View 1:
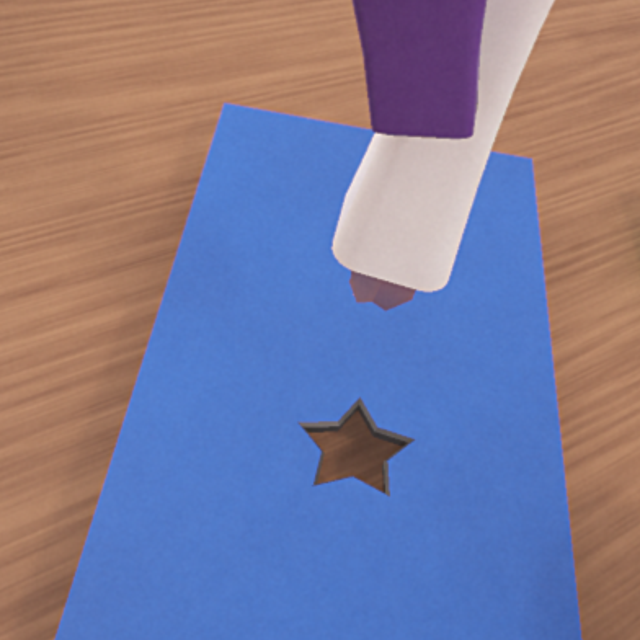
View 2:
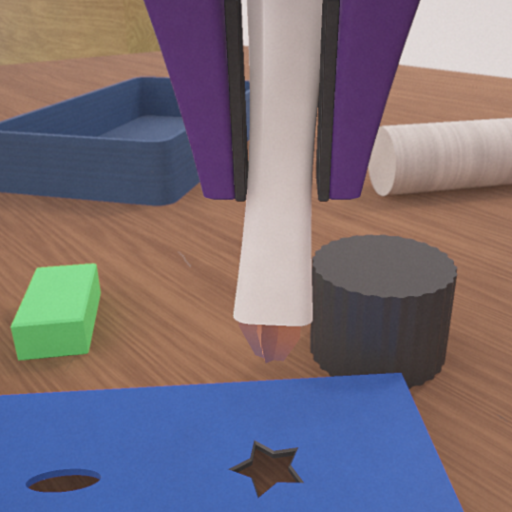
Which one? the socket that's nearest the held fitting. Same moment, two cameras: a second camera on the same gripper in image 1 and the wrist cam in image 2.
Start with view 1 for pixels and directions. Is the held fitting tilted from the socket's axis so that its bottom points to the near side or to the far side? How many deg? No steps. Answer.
far side, 3°

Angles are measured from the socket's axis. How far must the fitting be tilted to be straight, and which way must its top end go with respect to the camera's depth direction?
3 degrees, top end away from the camera

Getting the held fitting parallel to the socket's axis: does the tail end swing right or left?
left

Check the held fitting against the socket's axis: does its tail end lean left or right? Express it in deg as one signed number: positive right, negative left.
5

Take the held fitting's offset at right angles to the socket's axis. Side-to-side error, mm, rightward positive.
-2.3 mm

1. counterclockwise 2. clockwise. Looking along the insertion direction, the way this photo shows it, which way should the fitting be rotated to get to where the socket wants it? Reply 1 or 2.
1

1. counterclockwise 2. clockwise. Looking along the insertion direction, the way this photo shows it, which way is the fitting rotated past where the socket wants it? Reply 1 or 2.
2

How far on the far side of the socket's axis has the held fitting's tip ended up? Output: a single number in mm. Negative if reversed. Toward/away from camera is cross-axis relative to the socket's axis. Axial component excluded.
-0.8

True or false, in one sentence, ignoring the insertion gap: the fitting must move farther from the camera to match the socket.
True, it must move farther from the camera.
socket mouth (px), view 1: (355, 447)
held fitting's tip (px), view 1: (374, 292)
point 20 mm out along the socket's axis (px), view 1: (385, 334)
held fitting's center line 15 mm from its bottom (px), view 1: (414, 189)
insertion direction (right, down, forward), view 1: [-0.21, 0.77, 0.61]
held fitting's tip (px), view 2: (270, 355)
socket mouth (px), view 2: (268, 466)
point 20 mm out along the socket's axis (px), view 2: (267, 379)
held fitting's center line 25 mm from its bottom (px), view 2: (278, 210)
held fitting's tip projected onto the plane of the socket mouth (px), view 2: (272, 475)
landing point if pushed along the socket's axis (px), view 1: (335, 447)

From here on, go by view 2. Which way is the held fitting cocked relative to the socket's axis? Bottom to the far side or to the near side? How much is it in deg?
near side, 5°

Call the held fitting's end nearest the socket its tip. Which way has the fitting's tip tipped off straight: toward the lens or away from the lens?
Toward the lens, by 5°.
